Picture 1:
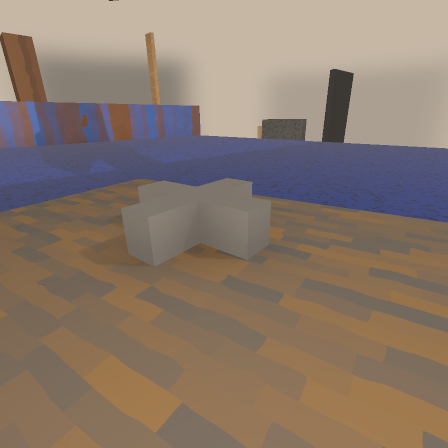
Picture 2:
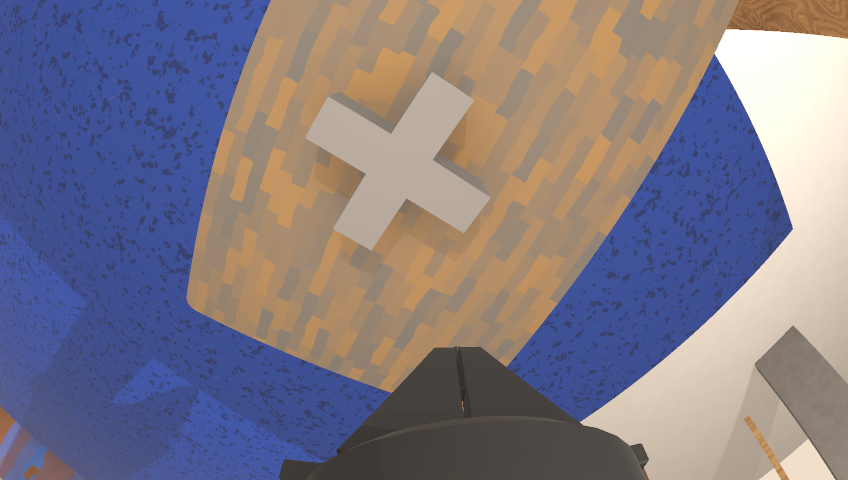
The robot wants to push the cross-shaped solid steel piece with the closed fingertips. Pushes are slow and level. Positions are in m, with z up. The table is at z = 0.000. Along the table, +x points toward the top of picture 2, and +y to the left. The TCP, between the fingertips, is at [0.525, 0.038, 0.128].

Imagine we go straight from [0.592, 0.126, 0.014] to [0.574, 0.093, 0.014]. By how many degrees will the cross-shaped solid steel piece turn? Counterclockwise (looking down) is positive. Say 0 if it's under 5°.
0
